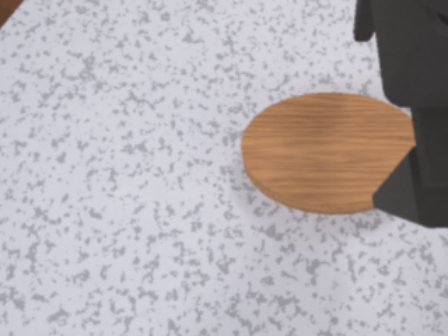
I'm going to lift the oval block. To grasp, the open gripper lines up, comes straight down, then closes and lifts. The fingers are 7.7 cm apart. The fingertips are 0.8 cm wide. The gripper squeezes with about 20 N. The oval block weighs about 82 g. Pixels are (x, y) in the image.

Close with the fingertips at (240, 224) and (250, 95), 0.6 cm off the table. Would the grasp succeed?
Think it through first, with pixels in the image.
Way in: clear.
The fingers overlap it by 2.1 cm from their tips.
They meet a corner or a slope.
That's too steep for friction to hold.
Answer: No
